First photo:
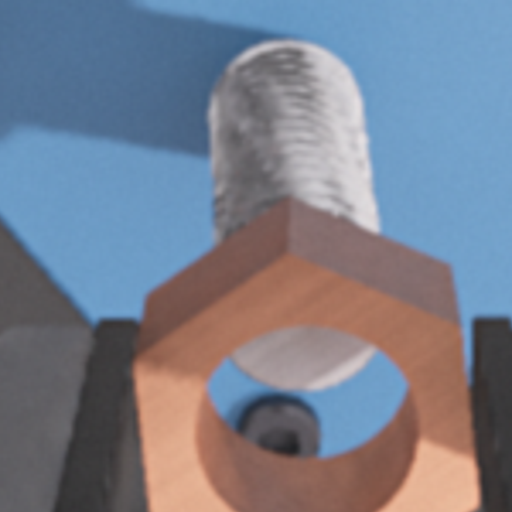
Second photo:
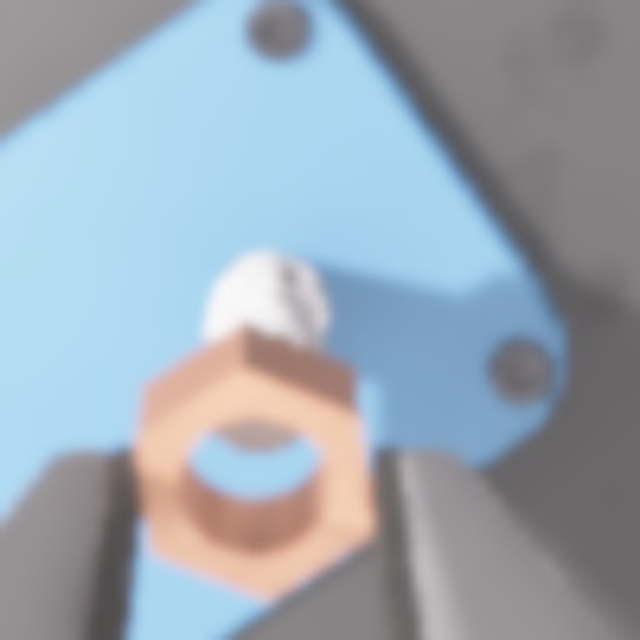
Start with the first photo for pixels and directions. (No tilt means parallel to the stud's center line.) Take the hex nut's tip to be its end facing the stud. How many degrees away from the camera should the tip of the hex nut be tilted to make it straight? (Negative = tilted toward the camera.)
-9.2°
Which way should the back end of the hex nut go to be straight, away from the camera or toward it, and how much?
Away from the camera, 9.2 degrees.
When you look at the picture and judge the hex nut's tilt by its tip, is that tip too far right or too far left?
The tip is too far right.
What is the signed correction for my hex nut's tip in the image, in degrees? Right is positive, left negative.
-1.8°
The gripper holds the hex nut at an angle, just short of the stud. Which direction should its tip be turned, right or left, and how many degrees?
Left, 1.8 degrees
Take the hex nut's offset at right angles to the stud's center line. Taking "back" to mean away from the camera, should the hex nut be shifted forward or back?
back
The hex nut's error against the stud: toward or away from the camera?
Toward
